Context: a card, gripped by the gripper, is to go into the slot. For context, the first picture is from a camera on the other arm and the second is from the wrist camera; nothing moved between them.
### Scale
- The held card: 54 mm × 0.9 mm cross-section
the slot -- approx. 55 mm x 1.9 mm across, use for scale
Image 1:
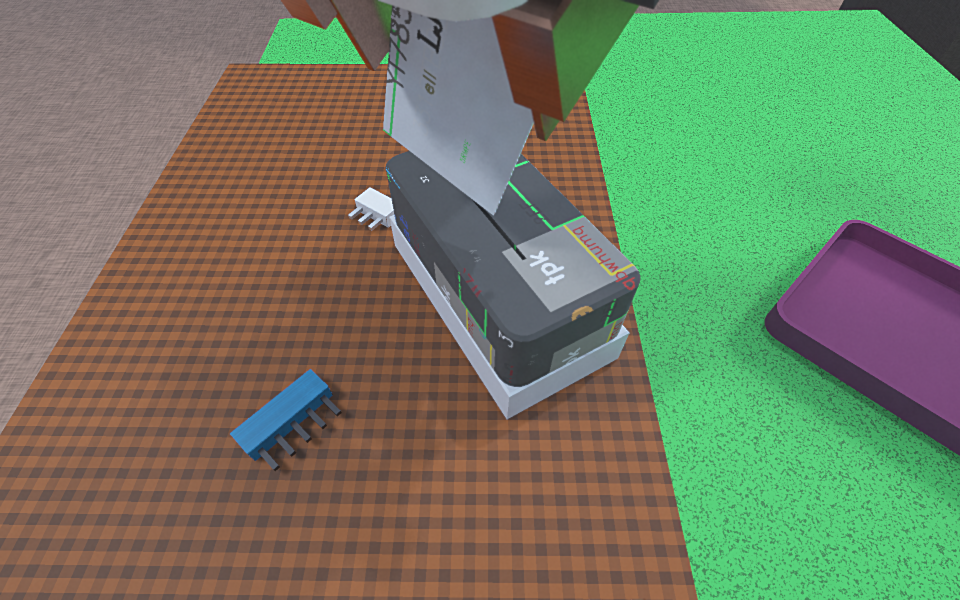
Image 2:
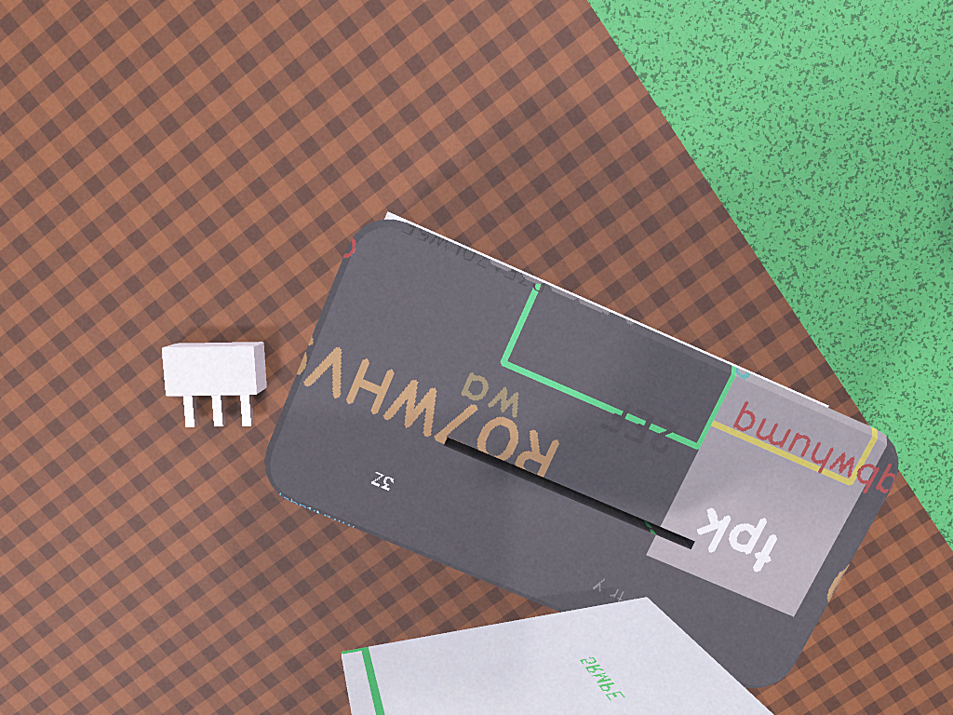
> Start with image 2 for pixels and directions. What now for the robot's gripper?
Tilt the card's tail end 16 degrees to the left and 4 degrees toward the viewer, pivoting on its tip. Twist it 24 degrees clockwise, as seen from its tail end. Move the card 17 mm to the right and 10 mm toward the viewer. Then slide it straight in.
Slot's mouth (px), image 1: (489, 217)
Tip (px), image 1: (438, 172)
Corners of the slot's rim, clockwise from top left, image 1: (456, 181), (460, 180), (526, 257), (522, 259)
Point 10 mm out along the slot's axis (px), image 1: (489, 199)
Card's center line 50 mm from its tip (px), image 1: (464, 56)
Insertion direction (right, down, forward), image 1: [0.00, 0.59, 0.80]
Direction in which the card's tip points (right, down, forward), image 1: [-0.22, 0.42, 0.88]
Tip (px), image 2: (503, 624)
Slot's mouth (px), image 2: (570, 493)
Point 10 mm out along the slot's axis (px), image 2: (577, 512)
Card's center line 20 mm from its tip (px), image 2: (550, 698)
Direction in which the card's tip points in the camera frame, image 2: [-0.29, -0.15, 0.95]
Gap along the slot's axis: 25 mm
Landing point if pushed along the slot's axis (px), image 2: (499, 557)
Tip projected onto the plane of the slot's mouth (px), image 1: (442, 221)

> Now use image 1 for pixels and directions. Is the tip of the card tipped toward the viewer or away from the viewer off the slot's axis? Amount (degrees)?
Away, 11 degrees
